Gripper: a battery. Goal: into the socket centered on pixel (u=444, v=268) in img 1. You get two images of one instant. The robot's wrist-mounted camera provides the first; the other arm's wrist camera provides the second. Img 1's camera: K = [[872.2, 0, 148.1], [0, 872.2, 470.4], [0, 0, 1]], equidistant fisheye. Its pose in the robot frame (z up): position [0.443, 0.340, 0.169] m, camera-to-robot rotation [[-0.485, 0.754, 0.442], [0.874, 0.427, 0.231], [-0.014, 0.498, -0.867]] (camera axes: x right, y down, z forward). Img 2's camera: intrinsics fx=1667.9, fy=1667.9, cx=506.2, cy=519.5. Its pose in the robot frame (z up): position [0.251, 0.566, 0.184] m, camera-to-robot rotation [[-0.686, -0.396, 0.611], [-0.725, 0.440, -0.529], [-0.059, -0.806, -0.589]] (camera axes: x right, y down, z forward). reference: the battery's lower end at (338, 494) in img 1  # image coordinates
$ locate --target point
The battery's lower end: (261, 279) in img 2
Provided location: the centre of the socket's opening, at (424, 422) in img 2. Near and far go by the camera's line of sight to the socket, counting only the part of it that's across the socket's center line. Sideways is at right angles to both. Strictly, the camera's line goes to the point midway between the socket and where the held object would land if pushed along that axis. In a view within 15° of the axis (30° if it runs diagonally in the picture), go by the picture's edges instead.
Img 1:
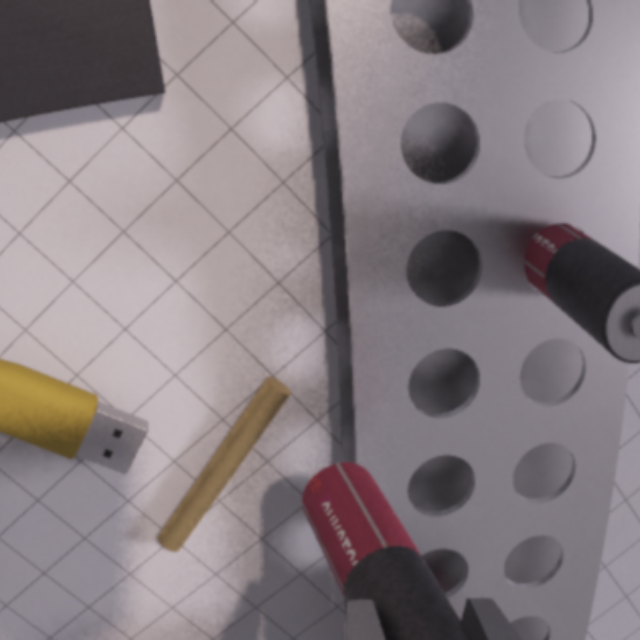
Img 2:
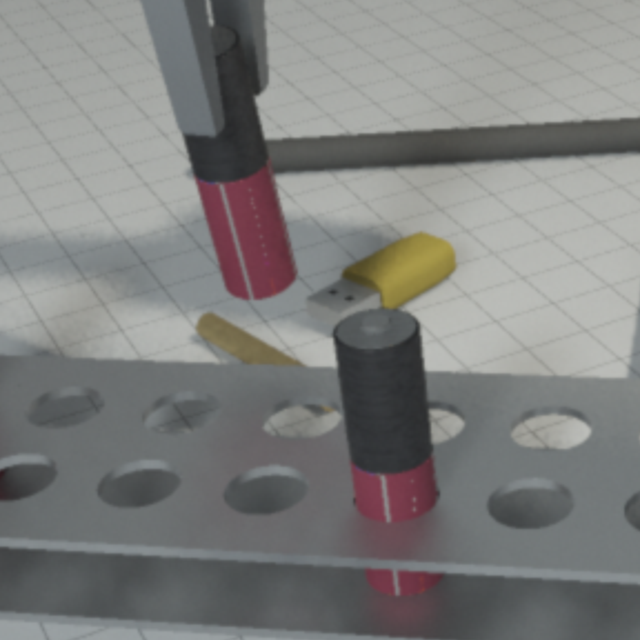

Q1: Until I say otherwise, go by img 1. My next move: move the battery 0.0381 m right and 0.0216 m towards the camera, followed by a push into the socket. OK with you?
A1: Not yet. Swing the battery's back end 6 degrees left and 5 degrees towards the camera, pivoting on its leading end. Then make that move, and push it straight in.

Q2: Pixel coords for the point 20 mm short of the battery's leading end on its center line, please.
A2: (373, 559)

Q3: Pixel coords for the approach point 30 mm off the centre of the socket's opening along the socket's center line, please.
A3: (500, 326)

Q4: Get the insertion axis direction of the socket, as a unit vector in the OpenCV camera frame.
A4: [0.01, -0.50, 0.87]

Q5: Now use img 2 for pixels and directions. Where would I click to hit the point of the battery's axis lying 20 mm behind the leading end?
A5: (238, 191)

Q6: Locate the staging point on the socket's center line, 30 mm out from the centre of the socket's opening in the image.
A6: (409, 277)

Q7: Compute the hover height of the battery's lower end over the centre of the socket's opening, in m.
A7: 0.0153

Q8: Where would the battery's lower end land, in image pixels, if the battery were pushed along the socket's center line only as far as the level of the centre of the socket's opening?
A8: (272, 348)

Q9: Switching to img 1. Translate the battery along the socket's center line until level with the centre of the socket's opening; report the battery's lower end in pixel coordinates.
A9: (325, 454)
